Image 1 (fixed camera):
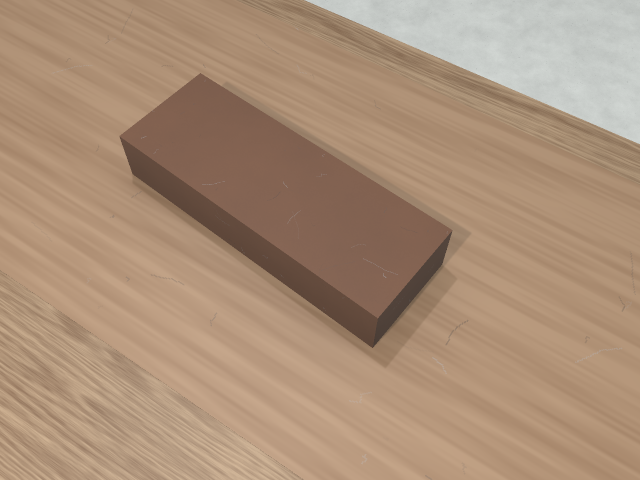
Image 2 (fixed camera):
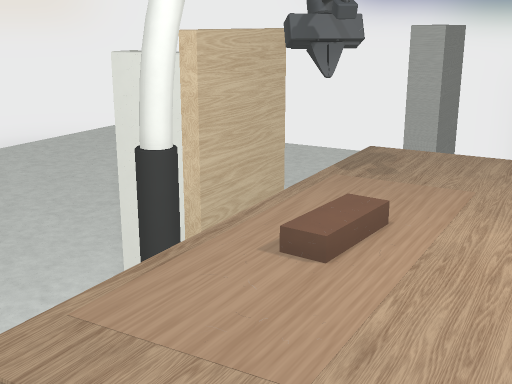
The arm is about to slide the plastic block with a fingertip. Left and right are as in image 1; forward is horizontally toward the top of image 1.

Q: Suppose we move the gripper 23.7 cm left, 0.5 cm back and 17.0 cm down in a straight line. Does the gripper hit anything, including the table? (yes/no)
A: yes
